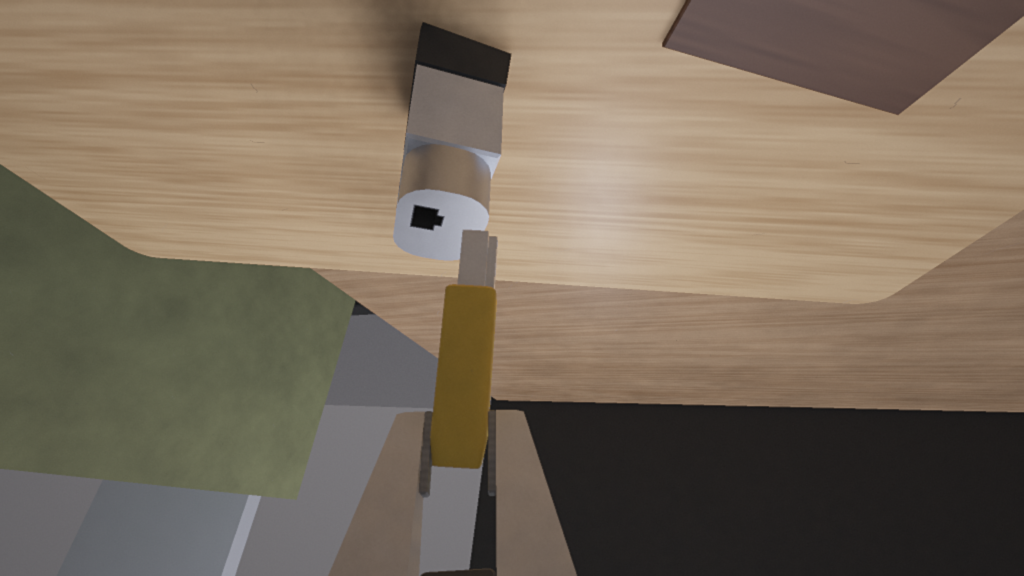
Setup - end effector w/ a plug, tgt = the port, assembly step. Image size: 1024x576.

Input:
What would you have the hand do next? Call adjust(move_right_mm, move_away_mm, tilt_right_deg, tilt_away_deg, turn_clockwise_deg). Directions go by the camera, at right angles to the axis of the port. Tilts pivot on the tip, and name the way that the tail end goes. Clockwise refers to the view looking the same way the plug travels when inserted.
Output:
adjust(-15.7, 23.0, 0, -10, 16)

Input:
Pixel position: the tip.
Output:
(477, 238)

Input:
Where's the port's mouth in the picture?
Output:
(424, 218)

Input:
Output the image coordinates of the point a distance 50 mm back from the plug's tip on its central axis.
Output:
(460, 437)

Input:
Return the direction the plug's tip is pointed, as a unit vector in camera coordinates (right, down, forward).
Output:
[0.06, -0.96, 0.27]

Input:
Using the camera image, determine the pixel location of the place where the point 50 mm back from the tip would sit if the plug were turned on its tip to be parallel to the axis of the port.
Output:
(465, 435)

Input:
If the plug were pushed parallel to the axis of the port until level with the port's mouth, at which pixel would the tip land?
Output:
(480, 178)
